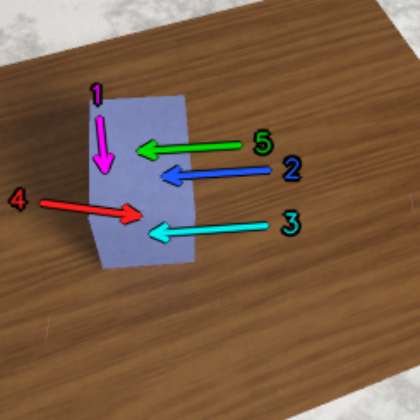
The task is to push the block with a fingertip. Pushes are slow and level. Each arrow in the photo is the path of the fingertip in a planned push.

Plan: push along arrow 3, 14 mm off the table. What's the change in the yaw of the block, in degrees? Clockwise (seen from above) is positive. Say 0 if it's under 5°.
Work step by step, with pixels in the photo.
The push goes from (266, 225) to (152, 233).
In the photo, it goes mostly left.
The center of mass is at (143, 183). Projected to the push's height, it's at (144, 192).
The push's line passes below the center of mass.
Pushing left, below the center of mass, turns it clockwise.
Answer: 42
